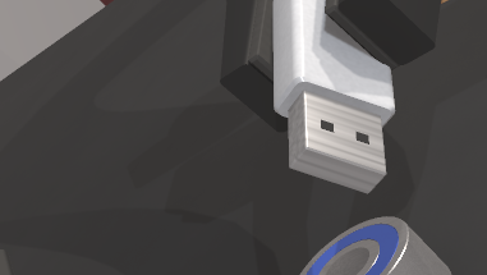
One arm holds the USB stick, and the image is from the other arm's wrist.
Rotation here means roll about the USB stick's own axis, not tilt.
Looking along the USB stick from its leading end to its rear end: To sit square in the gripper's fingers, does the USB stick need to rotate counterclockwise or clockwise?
clockwise

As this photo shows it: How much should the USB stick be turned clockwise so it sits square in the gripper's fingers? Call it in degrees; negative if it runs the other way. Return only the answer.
21

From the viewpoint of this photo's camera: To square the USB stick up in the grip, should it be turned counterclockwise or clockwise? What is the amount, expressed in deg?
21 deg clockwise
